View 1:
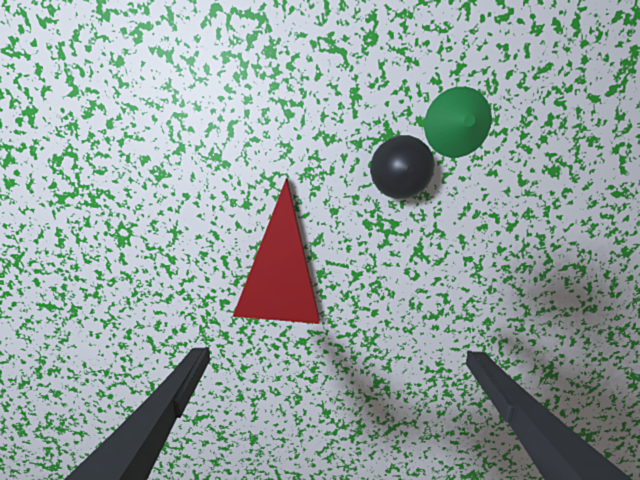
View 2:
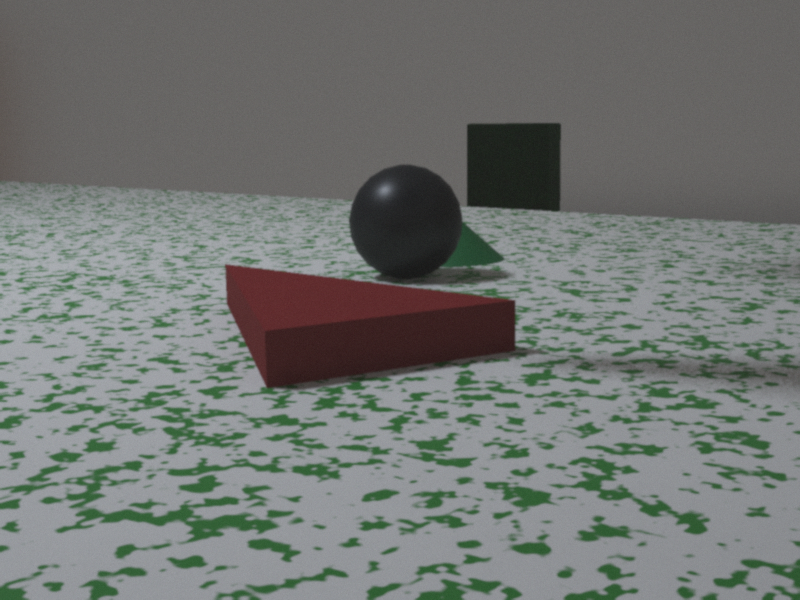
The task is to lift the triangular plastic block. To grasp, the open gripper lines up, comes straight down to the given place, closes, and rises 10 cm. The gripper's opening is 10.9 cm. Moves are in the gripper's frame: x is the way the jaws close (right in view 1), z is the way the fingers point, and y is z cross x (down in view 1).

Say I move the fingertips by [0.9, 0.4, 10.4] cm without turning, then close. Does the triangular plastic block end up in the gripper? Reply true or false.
false
